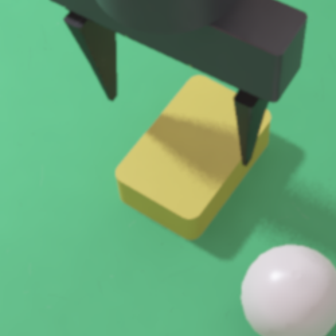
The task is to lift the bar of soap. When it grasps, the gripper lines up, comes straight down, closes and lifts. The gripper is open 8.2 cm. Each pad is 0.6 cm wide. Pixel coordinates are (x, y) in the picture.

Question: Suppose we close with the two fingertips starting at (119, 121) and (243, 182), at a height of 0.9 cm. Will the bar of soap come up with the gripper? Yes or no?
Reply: Yes
